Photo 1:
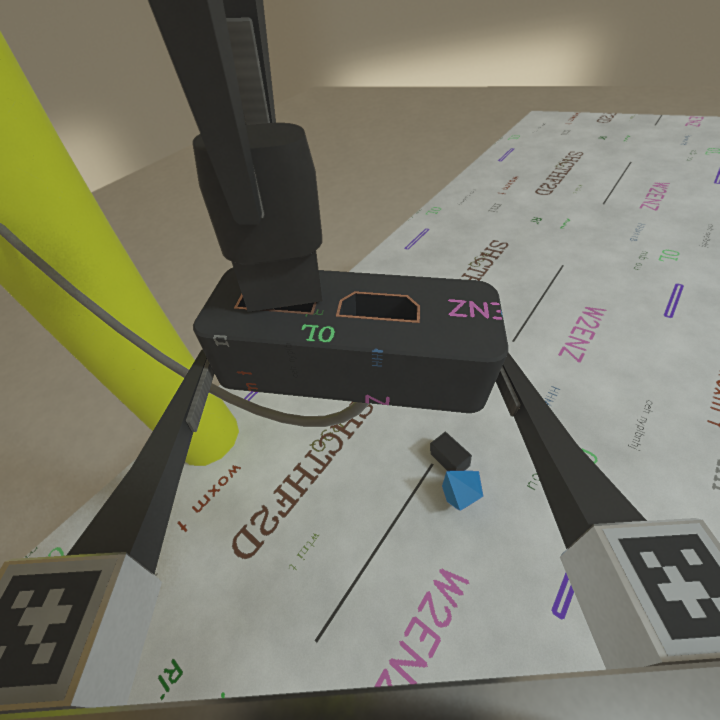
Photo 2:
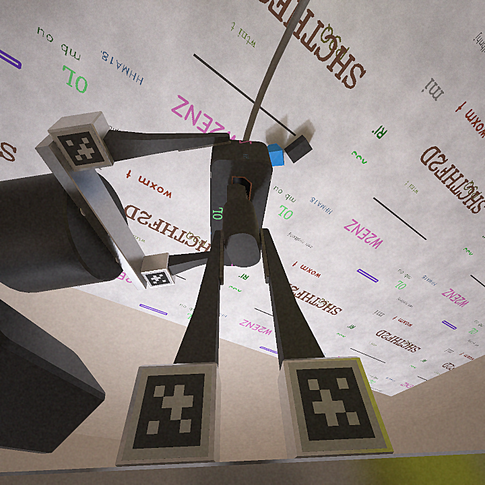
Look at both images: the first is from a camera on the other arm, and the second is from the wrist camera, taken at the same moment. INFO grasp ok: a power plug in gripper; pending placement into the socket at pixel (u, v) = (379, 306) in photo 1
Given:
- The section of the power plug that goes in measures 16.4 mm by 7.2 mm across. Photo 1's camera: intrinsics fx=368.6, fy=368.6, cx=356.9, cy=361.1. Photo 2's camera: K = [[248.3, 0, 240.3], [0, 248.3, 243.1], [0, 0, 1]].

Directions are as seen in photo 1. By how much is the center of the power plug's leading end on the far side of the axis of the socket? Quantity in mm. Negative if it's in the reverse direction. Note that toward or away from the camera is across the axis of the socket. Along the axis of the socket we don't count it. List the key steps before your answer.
Photo 1: tip at (284, 297), socket at (379, 306)
Photo 2: tip at (240, 198), socket at (236, 232)
Let g be the gap along the axis, d the offset away from photo 1's camera, and s the offset to the right in photo 1
s ≈ -20.9 mm
In photo 1 it looks 1.5 mm out along the axis: 0.76 g + 0.64 d + 0.11 s = 1.5
In photo 2 it looks 1.9 mm across the axis (right is positive): 0.99 d + 0.14 s = 1.9
Solving: g = 0.9 mm, d = 4.9 mm
=> 4.9
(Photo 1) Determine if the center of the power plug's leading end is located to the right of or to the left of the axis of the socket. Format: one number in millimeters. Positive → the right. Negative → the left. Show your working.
Tip at (284, 297), socket at (379, 306)
Gap along the axis ≈ 0.7 mm
Pushed straight in, it lands at (285, 299)
Its miss has a component of 93.0 px to the left
Scale that way ≈ 4.45 px/mm
Offset = 93.0 / 4.45 = 20.9 mm
=> -20.9
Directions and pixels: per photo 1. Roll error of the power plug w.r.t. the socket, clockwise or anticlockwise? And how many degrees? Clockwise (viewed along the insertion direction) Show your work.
Across its tip, its midline runs from (248, 302) to (320, 292)
Matched to the socket, that would run from (249, 294) to (320, 299)
So it's rolled about 19° anticlockwise
=> 19° anticlockwise
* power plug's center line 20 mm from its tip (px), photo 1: (266, 212)
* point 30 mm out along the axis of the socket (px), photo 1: (384, 162)
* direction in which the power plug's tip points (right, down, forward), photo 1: [0.02, 0.66, 0.75]
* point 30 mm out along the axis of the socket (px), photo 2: (238, 280)
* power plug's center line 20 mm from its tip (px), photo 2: (241, 228)
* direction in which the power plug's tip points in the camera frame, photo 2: [-0.03, -0.70, 0.71]
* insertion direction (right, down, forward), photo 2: [-0.03, -0.71, 0.71]
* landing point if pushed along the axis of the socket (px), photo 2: (240, 197)
